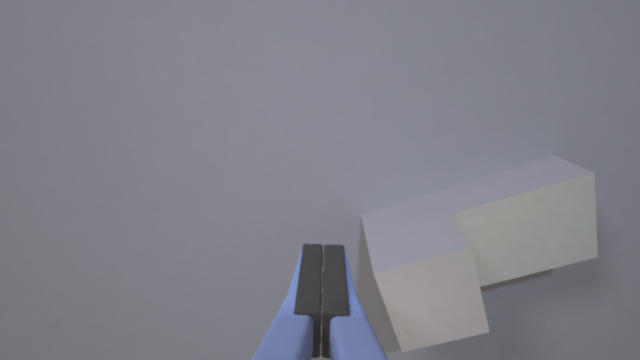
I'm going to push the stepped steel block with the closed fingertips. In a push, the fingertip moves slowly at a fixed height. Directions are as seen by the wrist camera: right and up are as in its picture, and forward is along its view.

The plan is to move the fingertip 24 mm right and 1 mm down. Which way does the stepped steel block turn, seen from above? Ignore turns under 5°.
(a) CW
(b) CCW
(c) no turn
c

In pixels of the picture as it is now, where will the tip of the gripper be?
(400, 266)

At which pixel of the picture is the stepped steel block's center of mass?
(459, 247)

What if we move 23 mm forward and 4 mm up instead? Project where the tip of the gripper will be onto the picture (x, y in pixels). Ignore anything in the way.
(322, 235)

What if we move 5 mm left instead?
(306, 263)

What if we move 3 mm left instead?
(315, 263)

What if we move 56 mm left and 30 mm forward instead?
(187, 243)

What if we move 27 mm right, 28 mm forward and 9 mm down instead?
(388, 267)

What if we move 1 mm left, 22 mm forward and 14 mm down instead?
(321, 282)
